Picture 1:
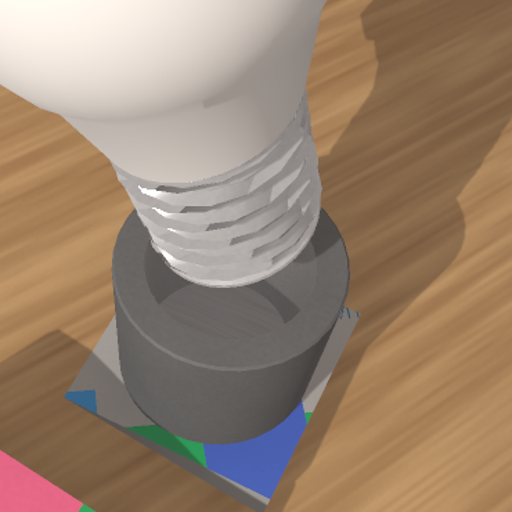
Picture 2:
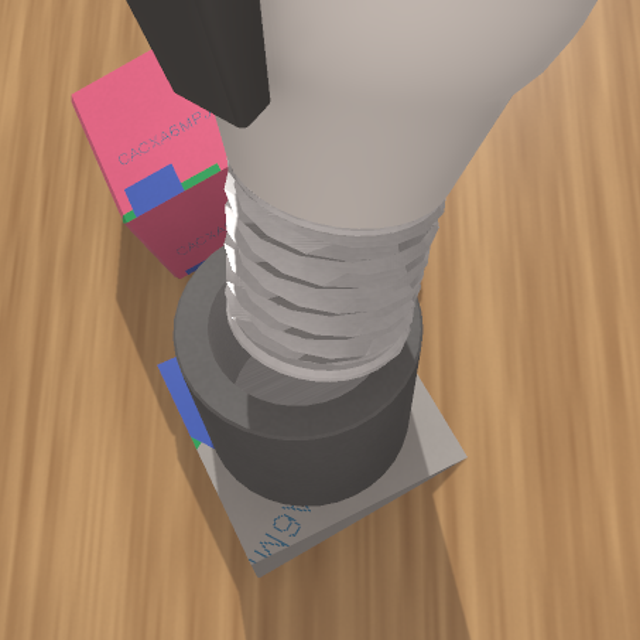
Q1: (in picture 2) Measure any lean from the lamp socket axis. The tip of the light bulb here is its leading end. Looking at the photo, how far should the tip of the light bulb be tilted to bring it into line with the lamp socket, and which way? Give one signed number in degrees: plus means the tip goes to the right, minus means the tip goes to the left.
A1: 9°
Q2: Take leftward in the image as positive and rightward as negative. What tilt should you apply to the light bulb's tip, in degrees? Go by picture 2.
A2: -9°
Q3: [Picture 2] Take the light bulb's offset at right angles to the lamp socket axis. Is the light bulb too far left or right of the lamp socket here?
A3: right
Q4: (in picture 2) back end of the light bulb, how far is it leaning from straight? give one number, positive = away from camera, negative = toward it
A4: +13°
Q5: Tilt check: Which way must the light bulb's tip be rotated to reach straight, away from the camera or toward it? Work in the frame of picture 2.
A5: The tip must be rotated 13° away from the camera.
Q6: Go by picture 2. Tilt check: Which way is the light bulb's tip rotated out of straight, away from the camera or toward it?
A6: The tip is rotated 13° toward the camera.
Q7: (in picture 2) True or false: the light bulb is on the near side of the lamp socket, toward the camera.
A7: True
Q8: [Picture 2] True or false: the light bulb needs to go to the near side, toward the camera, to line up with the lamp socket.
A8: False
